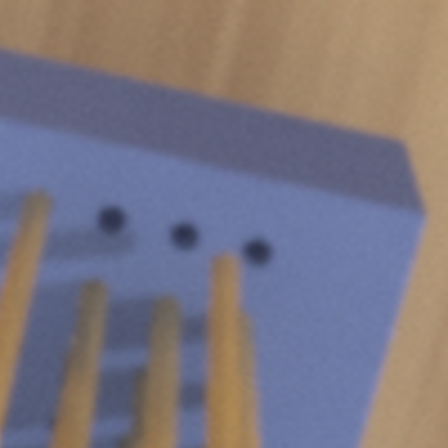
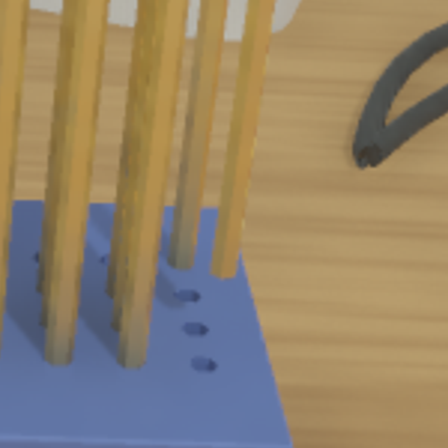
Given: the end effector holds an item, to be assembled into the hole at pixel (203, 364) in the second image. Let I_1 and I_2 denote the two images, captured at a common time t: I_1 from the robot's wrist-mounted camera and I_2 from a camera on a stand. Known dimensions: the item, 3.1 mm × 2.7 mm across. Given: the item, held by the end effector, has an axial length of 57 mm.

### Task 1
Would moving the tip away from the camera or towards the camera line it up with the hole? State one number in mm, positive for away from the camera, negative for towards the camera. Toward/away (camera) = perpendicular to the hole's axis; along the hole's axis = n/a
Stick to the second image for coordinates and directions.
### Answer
-4

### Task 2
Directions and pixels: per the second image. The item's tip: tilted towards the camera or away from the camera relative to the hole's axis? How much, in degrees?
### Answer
towards, 0.4°

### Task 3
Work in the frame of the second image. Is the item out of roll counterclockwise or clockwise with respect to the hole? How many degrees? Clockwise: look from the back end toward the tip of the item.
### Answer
Hard to tell from this view: somewhere between 1.0° counterclockwise and 35.0° counterclockwise. A closer look or another angle would help.
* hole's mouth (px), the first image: (257, 253)
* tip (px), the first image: (224, 265)
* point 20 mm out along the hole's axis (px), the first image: (261, 333)
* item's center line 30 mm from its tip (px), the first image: (224, 401)
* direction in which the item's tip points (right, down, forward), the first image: [0.00, -0.32, 0.95]
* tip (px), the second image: (222, 273)
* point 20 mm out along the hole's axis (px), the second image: (225, 201)
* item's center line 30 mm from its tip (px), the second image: (259, 15)
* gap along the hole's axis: 9 mm
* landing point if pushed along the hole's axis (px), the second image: (212, 347)
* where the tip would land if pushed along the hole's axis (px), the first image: (224, 231)

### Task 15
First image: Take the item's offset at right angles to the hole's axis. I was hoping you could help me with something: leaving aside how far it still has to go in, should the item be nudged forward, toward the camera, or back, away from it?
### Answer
back
